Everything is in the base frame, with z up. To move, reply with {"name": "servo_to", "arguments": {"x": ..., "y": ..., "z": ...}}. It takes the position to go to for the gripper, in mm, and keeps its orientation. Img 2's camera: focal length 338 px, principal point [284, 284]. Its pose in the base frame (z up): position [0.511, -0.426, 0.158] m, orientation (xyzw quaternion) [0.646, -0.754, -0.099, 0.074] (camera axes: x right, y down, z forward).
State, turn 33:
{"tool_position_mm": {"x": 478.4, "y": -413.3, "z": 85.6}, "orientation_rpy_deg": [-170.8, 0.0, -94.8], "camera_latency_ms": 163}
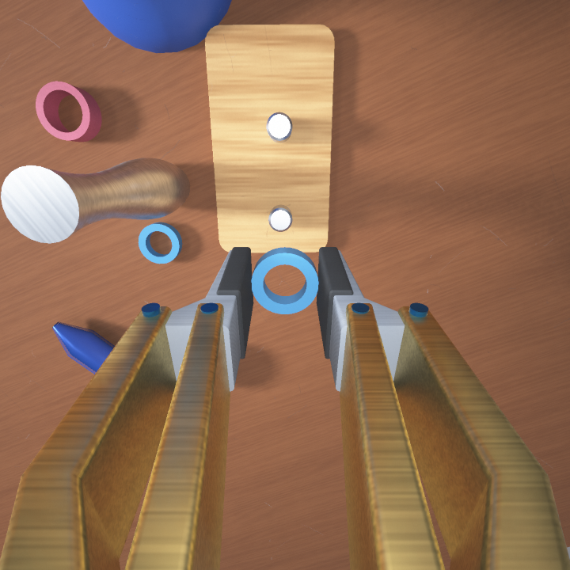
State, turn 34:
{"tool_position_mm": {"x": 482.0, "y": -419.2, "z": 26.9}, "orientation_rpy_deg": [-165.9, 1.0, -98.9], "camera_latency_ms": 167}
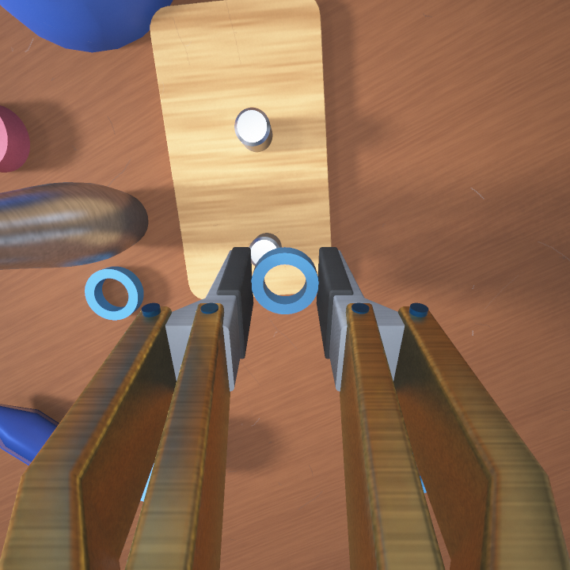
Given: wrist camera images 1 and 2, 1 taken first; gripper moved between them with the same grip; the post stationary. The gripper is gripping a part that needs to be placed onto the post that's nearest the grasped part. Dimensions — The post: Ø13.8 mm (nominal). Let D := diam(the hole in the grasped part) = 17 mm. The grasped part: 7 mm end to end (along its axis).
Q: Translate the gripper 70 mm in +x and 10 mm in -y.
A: {"name": "servo_to", "arguments": {"x": 552.0, "y": -429.2, "z": 26.9}}
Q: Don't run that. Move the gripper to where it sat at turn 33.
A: {"name": "servo_to", "arguments": {"x": 478.4, "y": -413.3, "z": 85.6}}
